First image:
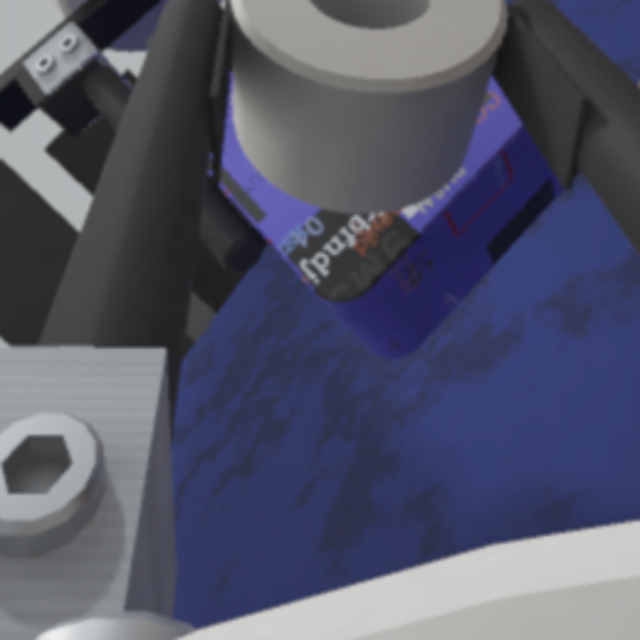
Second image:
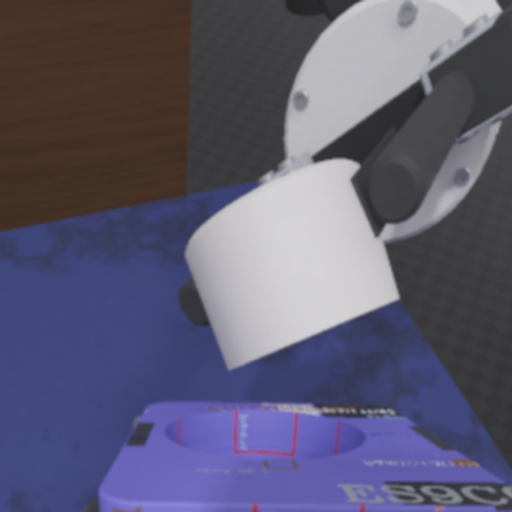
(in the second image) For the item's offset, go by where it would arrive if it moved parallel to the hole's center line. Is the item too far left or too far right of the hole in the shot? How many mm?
Right, 8.3 mm
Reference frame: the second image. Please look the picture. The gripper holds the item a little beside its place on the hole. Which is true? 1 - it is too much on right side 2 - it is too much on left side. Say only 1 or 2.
1
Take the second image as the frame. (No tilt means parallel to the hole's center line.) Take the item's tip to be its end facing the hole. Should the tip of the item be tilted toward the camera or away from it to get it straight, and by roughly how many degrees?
Away from the camera, 5°
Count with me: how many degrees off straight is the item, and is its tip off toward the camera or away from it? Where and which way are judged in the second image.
5 degrees, toward the camera.
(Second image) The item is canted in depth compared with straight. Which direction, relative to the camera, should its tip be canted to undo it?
Away from the camera
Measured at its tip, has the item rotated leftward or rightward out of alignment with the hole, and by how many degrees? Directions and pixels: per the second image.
Rightward, 24°
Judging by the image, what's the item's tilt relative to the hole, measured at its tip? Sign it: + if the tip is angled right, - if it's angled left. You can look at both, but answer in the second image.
24°
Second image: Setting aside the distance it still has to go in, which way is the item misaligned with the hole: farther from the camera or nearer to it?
Farther
